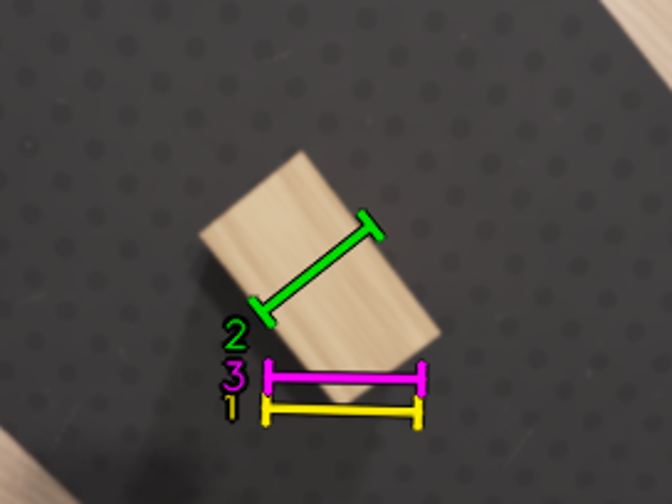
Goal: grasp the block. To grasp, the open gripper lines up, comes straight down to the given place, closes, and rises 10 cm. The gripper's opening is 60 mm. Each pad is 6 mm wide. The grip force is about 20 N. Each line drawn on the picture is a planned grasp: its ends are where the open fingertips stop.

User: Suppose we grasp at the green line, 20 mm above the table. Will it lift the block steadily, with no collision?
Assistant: Yes.
